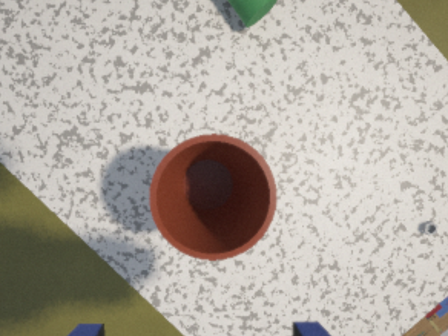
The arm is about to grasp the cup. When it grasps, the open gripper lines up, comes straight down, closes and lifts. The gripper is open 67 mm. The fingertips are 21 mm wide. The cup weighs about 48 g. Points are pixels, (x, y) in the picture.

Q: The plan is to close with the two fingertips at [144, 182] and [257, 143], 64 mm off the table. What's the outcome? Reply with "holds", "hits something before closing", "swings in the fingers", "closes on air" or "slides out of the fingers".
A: holds
